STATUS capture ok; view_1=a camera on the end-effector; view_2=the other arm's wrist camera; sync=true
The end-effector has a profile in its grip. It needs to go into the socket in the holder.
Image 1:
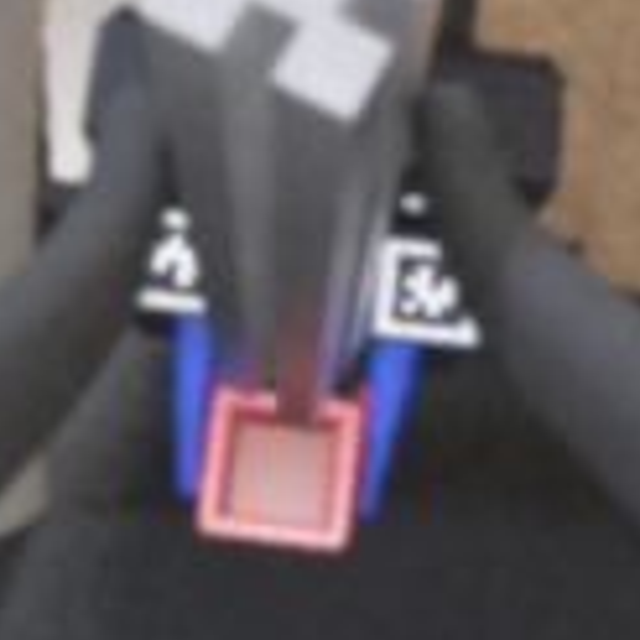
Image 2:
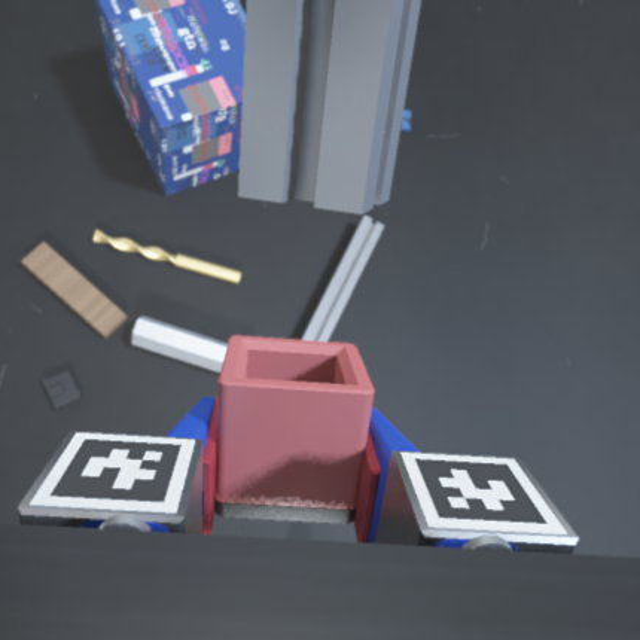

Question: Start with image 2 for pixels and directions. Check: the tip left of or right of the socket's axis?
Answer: Right
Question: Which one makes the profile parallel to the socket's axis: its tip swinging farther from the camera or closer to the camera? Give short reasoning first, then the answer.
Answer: Tip at [318, 198]
10 mm back along its center line: [327, 108]
If it were straight, that would be at [326, 108]
The difference has a component of 0.4 px closer to the camera
At about 0.69 px/mm, that's 0.4 / 0.69 = 0.6 mm
Its back end leans asin(0.6 / 10) = 3° that way, so its tip points farther from the camera
Final answer: Closer
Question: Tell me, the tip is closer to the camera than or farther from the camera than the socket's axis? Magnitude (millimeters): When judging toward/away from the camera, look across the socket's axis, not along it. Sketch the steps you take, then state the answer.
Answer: Tip at [318, 198], socket at [294, 360]
Gap along the axis ≈ 26.5 mm
Pushed straight in, it lands at [299, 392]
Its miss has a component of 31.7 px closer to the camera
Scale that way ≈ 2.3 px/mm
Offset = 31.7 / 2.3 = 13.8 mm
Final answer: 13.8 mm closer
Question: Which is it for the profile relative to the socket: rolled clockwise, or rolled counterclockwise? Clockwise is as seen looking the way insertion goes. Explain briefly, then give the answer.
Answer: Across its tip, its midline runs from [263, 190] to [376, 206]
Matched to the socket, that would run from [258, 193] to [377, 203]
So it's rolled about 21° clockwise
Final answer: Clockwise
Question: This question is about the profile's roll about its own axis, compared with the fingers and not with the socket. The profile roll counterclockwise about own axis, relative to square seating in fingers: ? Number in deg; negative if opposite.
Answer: -29
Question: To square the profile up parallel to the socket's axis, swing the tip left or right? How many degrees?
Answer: 1° right
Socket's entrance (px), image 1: [280, 468]
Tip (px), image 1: [289, 364]
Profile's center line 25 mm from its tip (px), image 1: [290, 330]
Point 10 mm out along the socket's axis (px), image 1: [280, 464]
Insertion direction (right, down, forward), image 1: [0.00, 0.28, 0.96]
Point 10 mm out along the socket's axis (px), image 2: [300, 301]
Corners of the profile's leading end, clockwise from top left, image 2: [238, 196], [283, 186], [388, 200], [361, 214]
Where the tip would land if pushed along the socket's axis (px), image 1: [289, 383]
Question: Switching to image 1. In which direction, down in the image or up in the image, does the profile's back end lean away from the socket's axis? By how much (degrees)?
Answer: 4° up
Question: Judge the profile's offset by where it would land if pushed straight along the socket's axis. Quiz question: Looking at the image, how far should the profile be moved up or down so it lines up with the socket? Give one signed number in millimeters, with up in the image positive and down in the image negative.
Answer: -13.8 mm
